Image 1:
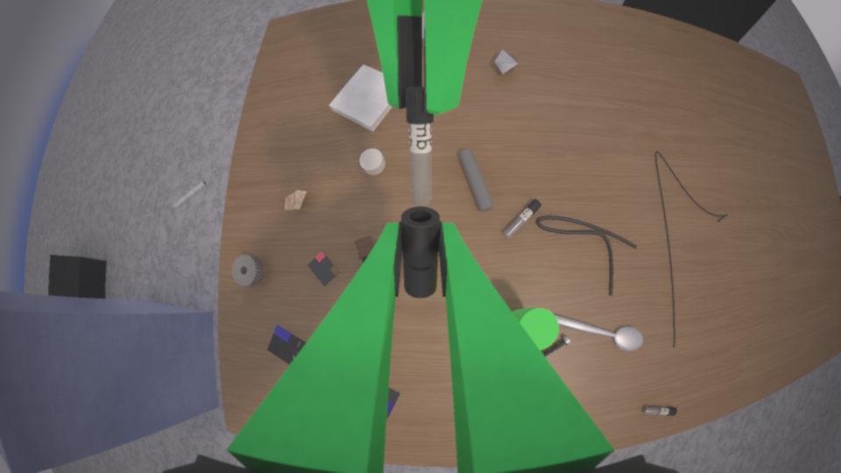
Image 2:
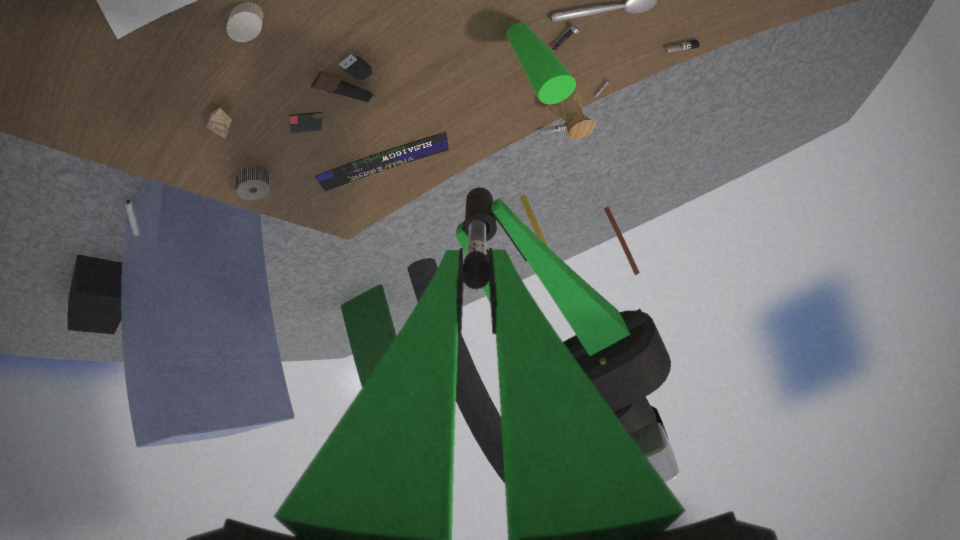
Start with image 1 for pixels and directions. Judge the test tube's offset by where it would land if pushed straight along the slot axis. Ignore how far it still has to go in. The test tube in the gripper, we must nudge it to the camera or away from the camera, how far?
To the camera, 3.9 mm.
